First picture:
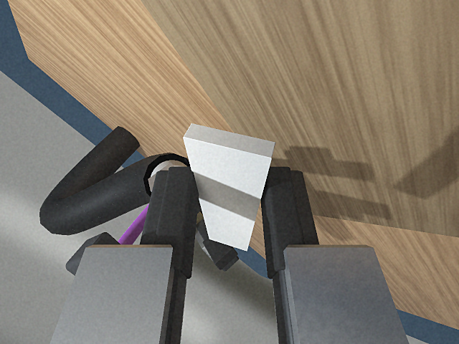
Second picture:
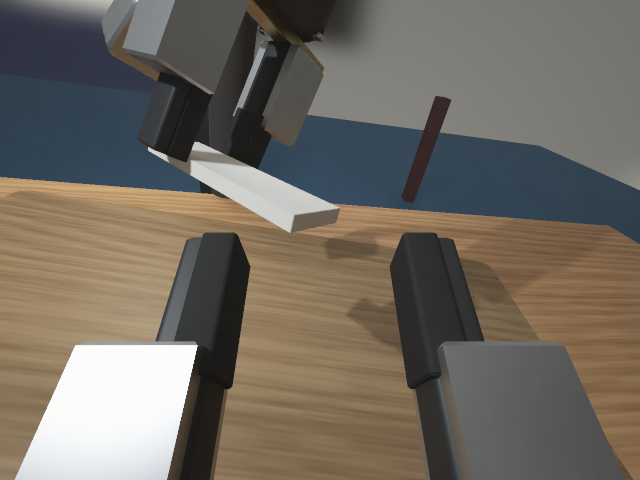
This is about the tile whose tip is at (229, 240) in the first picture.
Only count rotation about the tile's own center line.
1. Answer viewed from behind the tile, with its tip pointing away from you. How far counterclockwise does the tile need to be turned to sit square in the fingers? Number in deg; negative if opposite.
17
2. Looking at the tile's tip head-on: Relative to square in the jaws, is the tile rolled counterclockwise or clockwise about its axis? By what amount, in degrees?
Counterclockwise, 17°
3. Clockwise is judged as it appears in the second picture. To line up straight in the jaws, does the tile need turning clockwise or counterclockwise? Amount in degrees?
Clockwise, 17°
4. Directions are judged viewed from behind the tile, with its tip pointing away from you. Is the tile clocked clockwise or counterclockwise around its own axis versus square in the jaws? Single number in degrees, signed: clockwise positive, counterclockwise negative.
17
